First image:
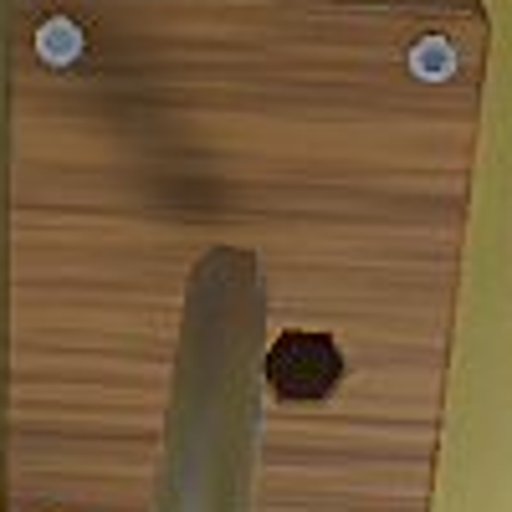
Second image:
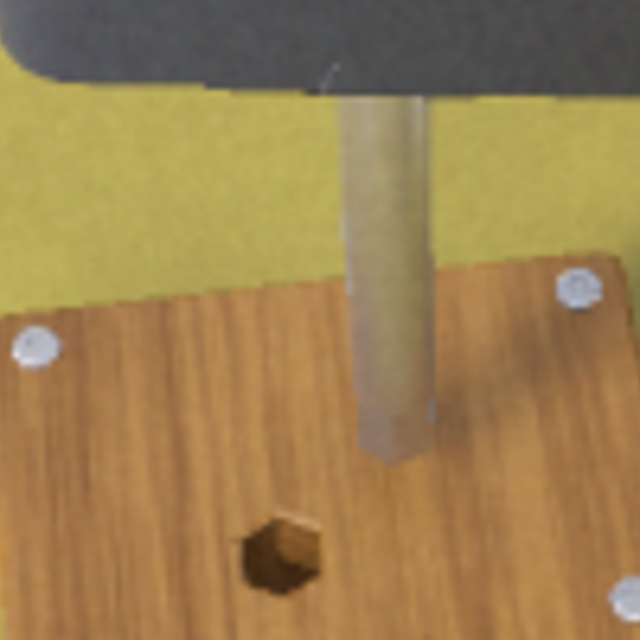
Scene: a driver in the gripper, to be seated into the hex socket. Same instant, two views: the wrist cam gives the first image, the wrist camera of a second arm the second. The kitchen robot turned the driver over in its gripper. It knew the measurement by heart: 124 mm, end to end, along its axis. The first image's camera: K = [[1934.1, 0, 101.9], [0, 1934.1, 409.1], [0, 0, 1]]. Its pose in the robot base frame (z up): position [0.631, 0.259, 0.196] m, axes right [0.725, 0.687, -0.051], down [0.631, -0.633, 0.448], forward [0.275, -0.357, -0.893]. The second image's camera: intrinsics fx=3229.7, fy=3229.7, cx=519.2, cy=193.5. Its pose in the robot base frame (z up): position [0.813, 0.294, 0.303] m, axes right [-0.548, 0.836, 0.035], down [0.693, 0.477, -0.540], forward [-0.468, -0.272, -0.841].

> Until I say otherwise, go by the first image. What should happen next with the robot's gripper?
Tilt the driver's rear end 3° to the right, pivoting on its tip. Turn it 9° anticlockwise, as seen from its rear end. Shift the driver 6.9 mm to the right and 13.5 mm away from the viewer. Then slide it straight in.
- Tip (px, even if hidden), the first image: (229, 278)
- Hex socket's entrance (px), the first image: (302, 368)
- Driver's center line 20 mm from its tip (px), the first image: (218, 366)
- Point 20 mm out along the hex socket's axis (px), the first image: (311, 457)
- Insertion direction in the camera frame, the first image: [0.05, -0.45, 0.89]
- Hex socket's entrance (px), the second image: (282, 553)
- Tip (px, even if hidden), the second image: (396, 434)
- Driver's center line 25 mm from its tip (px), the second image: (390, 295)
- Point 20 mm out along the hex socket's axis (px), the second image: (276, 459)
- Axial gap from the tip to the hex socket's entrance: 6.5 mm
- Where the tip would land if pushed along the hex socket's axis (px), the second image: (395, 464)
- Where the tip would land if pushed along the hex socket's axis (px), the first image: (229, 253)
